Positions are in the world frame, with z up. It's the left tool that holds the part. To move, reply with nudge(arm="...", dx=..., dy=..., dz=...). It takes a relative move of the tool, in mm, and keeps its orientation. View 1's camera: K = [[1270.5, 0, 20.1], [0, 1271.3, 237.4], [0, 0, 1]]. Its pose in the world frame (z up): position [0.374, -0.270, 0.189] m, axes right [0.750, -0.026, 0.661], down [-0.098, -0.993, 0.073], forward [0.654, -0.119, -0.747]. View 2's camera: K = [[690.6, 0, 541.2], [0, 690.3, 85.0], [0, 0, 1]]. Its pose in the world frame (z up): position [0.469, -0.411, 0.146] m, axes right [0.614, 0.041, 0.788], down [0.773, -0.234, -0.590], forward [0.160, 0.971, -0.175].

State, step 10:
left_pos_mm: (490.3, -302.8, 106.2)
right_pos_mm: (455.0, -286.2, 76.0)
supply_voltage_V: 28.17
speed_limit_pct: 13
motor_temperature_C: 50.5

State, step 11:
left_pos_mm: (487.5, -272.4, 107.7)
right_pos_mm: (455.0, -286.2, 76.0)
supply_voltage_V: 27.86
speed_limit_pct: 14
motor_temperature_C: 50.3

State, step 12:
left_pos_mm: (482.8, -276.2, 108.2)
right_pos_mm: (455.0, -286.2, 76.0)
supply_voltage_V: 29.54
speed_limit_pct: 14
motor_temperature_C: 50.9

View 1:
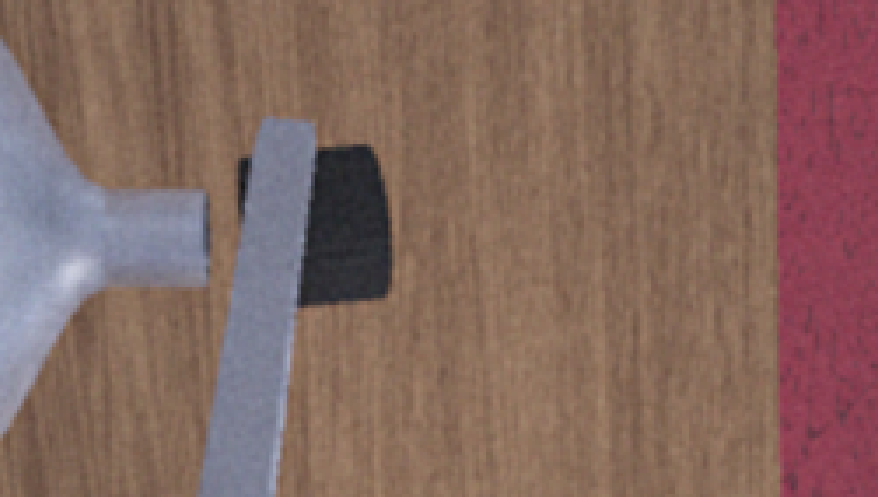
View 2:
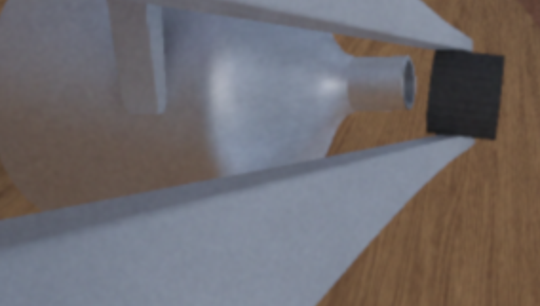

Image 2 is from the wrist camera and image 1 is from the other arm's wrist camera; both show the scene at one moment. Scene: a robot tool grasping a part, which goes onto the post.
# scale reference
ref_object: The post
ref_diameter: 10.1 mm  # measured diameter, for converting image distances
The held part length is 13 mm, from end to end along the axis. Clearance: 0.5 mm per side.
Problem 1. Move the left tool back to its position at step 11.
nudge(arm="left", dx=4.7, dy=3.8, dz=-0.5)
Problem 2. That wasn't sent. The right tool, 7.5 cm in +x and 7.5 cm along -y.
nudge(arm="right", dx=75.0, dy=-75.0, dz=0.0)
